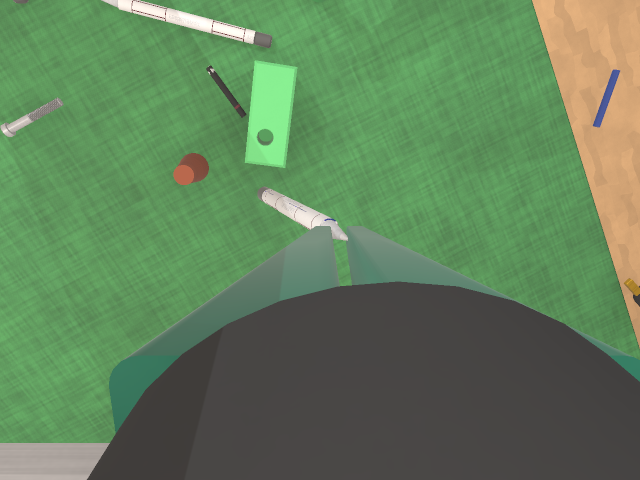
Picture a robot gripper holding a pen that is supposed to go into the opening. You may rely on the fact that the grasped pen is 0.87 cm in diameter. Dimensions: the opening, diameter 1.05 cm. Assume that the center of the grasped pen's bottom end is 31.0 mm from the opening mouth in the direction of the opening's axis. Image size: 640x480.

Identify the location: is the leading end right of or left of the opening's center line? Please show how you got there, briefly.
Leading end at [263, 193], opening at [265, 137]
Gap along the axis ≈ 31.0 mm
Pushed straight in, it lands at [264, 185]
Its miss has a component of 2.4 px left
Scale that way ≈ 1.54 px/mm
Offset = 2.4 / 1.54 = 1.6 mm
Final answer: left
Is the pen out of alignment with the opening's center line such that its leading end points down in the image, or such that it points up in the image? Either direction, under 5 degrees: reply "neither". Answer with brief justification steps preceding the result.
Leading end at [263, 193]
50 mm back along its center line: [289, 207]
If it were straight, that would be at [262, 210]
The difference has a component of 1.9 px up in the image
At about 1.97 px/mm, that's 1.9 / 1.97 = 1.0 mm
Its tail end leans asin(1.0 / 50) = 1° that way, so its leading end points down in the image
Final answer: neither
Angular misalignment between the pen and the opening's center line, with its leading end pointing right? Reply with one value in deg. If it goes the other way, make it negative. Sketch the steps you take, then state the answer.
Leading end at [263, 193]
50 mm back along its center line: [289, 207]
If it were straight, that would be at [262, 210]
The difference has a component of 26.8 px right
At about 2.02 px/mm, that's 26.8 / 2.02 = 13.3 mm
Its tail end leans asin(13.3 / 50) = 15° that way, so its leading end points left
Final answer: -15
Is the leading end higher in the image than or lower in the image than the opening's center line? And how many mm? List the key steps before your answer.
Leading end at [263, 193], opening at [265, 137]
Gap along the axis ≈ 31.0 mm
Pushed straight in, it lands at [264, 185]
Its miss has a component of 48.4 px down in the image
Scale that way ≈ 1.54 px/mm
Offset = 48.4 / 1.54 = 31.4 mm
Final answer: 31.4 mm lower
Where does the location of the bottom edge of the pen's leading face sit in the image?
[264, 199]
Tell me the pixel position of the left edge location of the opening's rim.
[257, 137]
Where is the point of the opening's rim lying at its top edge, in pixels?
[265, 129]
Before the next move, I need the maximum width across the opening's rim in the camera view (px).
17
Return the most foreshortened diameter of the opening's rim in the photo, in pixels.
16
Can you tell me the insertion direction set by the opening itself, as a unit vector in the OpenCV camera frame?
[-0.11, -0.26, 0.96]
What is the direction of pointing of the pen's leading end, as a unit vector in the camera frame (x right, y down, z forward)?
[-0.37, -0.23, 0.90]
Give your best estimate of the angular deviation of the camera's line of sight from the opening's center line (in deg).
3
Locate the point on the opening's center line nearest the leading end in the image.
[264, 140]
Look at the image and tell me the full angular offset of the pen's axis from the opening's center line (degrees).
15
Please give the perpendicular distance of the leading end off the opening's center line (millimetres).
31.4
